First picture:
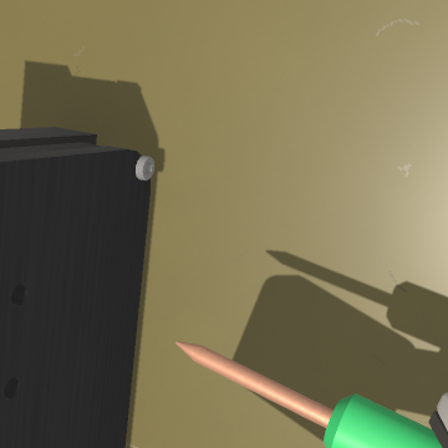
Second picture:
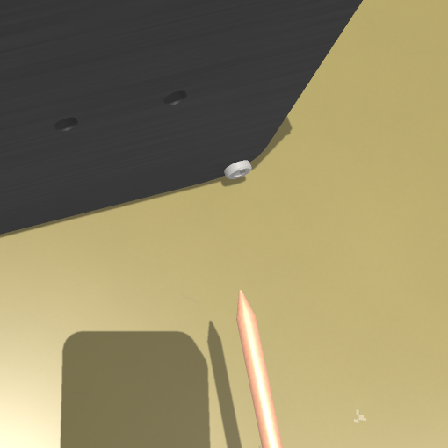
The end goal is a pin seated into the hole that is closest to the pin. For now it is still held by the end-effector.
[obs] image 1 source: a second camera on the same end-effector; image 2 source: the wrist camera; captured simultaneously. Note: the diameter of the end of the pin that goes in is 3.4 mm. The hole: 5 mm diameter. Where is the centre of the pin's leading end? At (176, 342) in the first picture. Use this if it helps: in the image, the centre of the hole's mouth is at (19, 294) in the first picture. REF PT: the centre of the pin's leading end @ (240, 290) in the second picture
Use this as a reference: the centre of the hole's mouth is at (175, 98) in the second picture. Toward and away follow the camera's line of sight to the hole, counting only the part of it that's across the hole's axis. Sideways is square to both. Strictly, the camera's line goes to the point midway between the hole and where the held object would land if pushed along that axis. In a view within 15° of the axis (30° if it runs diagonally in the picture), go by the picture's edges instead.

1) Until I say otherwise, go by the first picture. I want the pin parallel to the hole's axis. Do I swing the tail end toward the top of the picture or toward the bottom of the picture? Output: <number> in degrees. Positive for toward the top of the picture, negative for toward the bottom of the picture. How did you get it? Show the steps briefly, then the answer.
Tip at (176, 342)
30 mm back along its center line: (318, 413)
If it were straight, that would be at (322, 391)
The difference has a component of 22.8 px toward the bottom of the picture
At about 5.92 px/mm, that's 22.8 / 5.92 = 3.9 mm
Its tail end leans asin(3.9 / 30) = 7° that way, so its tip points toward the top of the picture
Answer: +7
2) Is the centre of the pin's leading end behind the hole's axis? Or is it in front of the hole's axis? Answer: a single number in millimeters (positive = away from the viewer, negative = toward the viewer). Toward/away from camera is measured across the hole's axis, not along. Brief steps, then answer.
The first picture: tip at (176, 342), hole at (19, 294)
The second picture: tip at (240, 290), hole at (175, 98)
Let g be the gap along the axis, d the offset away from the first picture's camera, and s the offset downward in the first picture
s ≈ -0.9 mm
In the first picture it looks 31.7 mm out along the axis: 0.78 g + 0.63 d = 31.7
In the second picture it looks -0.8 mm across the axis (right is positive): -0.71 d - 0.71 s = -0.8
Solving: g = 39.0 mm, d = 2.0 mm
Answer: +2.0
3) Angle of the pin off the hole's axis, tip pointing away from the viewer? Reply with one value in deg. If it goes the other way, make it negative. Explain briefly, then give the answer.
Tip at (176, 342)
30 mm back along its center line: (318, 413)
If it were straight, that would be at (322, 391)
The difference has a component of 2.9 px away from the viewer
At about 1.4 px/mm, that's 2.9 / 1.4 = 2.1 mm
Its tail end leans asin(2.1 / 30) = 4° that way, so its tip points toward the viewer
Answer: -4
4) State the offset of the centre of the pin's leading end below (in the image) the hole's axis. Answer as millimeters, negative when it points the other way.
-0.9
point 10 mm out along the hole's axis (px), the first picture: (54, 306)
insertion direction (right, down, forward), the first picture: [-0.87, -0.15, 0.48]
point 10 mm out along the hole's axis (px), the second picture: (191, 143)
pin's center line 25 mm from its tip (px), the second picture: (269, 431)
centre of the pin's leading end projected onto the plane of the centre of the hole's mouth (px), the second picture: (172, 104)
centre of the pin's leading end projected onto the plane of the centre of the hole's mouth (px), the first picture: (26, 292)
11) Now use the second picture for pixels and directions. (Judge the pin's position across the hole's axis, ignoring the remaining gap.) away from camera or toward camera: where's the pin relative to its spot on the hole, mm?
away from camera, 2.1 mm
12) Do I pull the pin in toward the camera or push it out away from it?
Pull it in toward the camera, 2.1 mm.
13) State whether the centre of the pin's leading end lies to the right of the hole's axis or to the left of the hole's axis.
left
